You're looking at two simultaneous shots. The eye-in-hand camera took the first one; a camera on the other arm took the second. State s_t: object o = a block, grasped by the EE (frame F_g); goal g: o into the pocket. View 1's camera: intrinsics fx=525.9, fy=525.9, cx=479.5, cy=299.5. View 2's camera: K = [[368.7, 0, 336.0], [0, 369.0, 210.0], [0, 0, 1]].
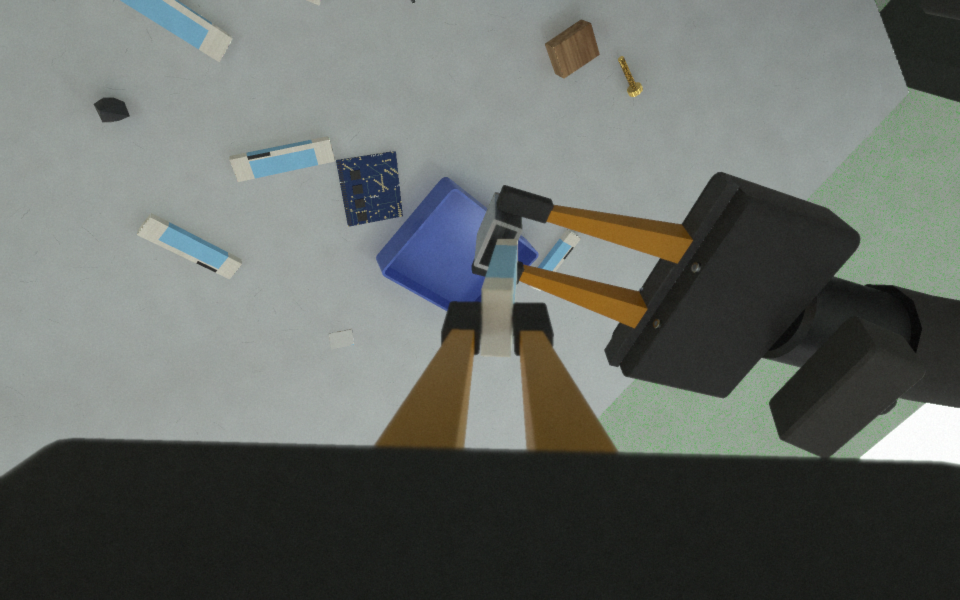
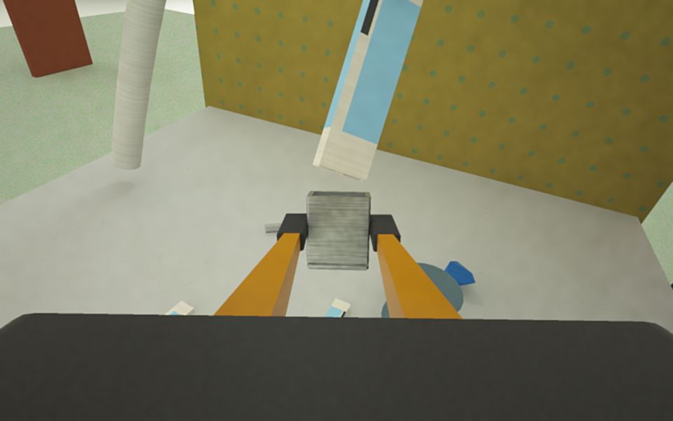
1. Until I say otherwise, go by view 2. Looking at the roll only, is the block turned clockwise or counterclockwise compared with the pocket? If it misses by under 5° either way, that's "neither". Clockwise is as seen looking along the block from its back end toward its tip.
counterclockwise
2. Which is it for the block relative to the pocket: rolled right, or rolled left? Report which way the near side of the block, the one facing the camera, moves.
right
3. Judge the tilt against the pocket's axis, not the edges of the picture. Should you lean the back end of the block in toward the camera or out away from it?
toward
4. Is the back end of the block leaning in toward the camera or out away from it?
away
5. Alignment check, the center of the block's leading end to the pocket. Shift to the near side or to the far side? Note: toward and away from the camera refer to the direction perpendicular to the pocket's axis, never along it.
far side
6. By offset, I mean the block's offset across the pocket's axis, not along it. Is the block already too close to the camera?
Yes
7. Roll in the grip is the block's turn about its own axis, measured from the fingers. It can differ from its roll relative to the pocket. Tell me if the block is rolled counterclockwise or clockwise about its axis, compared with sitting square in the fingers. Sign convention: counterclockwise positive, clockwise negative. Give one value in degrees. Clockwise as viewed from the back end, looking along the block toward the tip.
0.0
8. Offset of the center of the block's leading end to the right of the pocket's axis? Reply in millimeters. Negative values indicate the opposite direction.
-0.2
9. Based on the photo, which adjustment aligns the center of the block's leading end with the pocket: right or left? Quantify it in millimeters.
0.2 mm right
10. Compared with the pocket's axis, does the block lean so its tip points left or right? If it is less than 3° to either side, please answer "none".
left
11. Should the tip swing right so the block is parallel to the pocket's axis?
yes
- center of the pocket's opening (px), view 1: (497, 248)
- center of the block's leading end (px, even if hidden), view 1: (507, 261)
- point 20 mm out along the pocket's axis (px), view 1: (497, 272)
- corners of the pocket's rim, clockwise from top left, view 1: (496, 224), (517, 231), (499, 270), (478, 263)
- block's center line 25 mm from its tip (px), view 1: (504, 276)
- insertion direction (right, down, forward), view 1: [0.04, -0.57, 0.82]
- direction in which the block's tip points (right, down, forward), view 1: [0.09, -0.28, 0.96]
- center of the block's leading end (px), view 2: (339, 173)
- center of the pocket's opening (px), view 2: (339, 194)
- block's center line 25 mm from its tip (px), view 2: (359, 109)
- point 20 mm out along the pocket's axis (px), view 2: (340, 142)
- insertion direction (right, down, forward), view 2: [-0.01, 0.98, 0.21]
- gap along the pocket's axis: 8.5 mm
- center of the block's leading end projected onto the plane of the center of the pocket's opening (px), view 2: (338, 196)
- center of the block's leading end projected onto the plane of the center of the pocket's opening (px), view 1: (507, 251)
